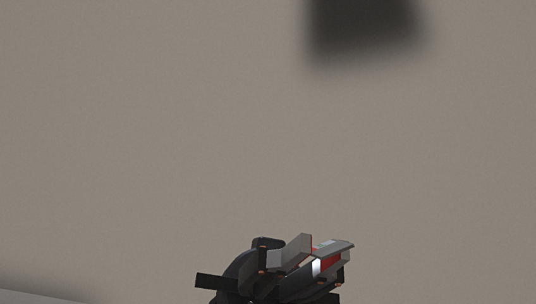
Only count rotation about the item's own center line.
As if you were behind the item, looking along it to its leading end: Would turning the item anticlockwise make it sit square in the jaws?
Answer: yes
